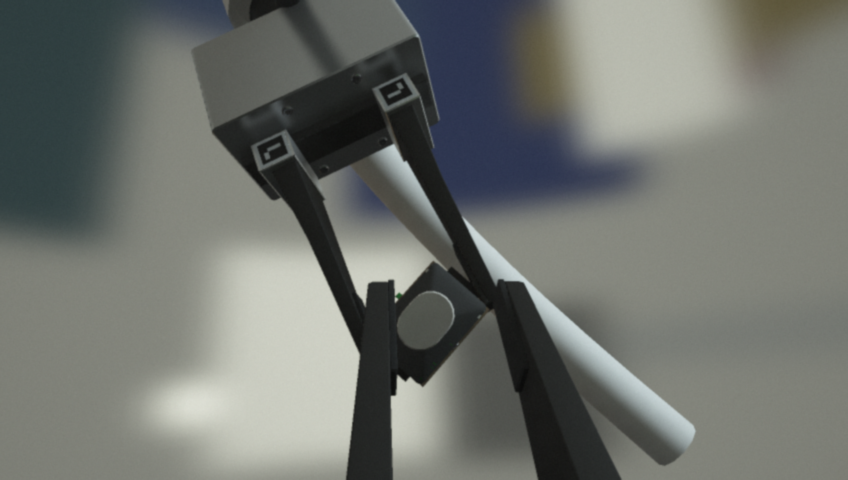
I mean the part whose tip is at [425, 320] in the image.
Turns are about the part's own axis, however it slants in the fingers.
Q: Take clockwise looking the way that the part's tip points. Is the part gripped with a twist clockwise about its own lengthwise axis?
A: Yes
